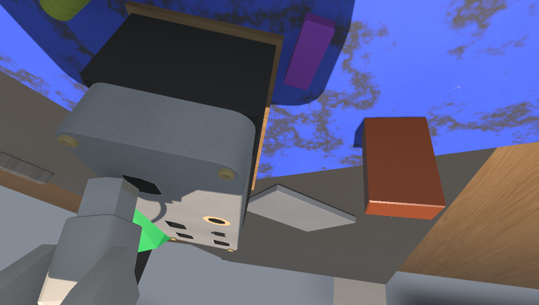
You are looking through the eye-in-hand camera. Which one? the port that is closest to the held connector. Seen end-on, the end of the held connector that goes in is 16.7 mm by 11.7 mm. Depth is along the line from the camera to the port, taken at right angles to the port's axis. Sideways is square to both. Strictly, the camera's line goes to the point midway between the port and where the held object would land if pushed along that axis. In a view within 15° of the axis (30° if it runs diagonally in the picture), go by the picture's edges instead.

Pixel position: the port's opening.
[143, 186]
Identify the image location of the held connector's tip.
[117, 185]
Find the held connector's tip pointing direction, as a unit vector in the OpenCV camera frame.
[-0.07, -0.87, 0.50]
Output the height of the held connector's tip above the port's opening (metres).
0.003 m
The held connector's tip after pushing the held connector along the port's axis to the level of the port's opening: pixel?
[120, 179]
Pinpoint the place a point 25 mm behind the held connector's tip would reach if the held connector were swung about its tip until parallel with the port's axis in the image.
[82, 249]
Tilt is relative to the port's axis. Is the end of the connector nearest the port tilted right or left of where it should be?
left
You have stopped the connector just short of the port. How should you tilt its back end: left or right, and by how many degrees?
Left, 12°
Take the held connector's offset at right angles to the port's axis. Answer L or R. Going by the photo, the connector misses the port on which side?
L
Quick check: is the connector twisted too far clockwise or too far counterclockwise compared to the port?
counterclockwise
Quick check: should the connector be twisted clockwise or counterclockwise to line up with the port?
clockwise
